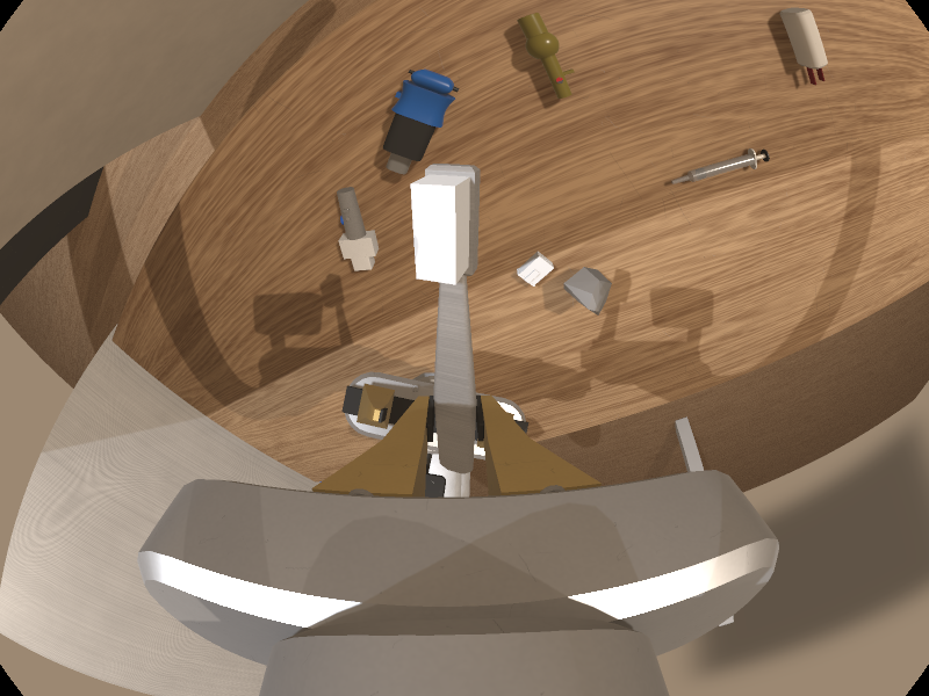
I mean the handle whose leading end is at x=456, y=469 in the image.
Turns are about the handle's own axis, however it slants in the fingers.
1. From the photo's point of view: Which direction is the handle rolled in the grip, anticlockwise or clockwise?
Clockwise
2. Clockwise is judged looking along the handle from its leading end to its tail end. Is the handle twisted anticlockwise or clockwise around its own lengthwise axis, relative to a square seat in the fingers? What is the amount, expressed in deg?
Anticlockwise, 20 deg
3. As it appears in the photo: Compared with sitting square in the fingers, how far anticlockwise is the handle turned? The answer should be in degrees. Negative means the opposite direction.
-20
